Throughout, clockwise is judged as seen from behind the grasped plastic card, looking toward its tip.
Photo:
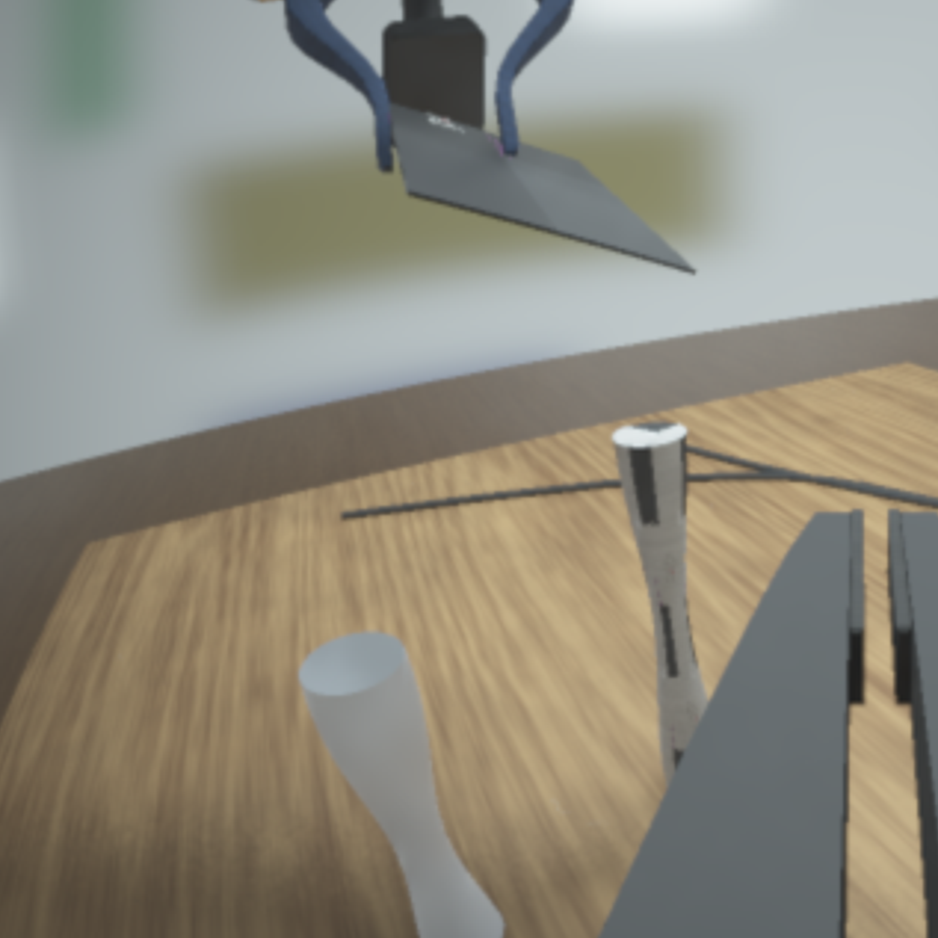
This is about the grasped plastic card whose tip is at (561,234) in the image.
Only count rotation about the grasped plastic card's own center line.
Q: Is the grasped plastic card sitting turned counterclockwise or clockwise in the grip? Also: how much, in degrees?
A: 22° counterclockwise
